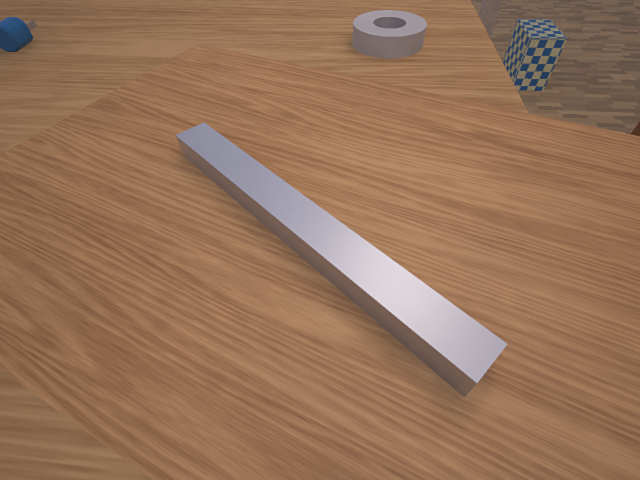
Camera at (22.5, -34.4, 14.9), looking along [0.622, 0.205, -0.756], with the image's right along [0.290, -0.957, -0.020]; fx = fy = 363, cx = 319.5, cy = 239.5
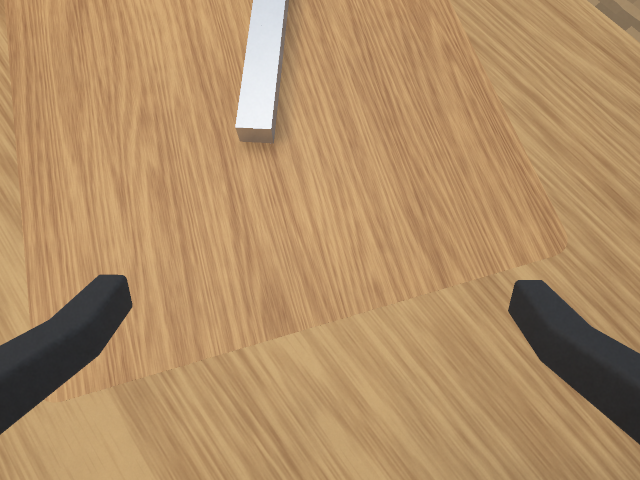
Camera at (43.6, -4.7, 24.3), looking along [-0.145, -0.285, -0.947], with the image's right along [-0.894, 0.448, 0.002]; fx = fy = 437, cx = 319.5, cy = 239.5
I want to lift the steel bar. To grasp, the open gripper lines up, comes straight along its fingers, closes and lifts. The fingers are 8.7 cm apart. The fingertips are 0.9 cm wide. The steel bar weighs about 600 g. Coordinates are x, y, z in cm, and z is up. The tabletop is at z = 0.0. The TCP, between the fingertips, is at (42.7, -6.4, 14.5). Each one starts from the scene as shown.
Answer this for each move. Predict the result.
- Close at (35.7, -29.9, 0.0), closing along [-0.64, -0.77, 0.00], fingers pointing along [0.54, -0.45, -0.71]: A finger hits the steel bar on the way in.
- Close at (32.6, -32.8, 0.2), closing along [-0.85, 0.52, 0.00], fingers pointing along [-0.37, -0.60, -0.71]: A finger hits the table on the way in.
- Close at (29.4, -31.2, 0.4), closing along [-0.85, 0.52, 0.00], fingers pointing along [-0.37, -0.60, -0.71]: A finger hits the steel bar on the way in.
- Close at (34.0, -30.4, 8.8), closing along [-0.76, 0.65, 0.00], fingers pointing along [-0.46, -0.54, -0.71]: The fingers miss it, and close on air.
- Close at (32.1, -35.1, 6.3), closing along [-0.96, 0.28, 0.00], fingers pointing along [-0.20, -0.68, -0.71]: The fingers miss it, and close on air.
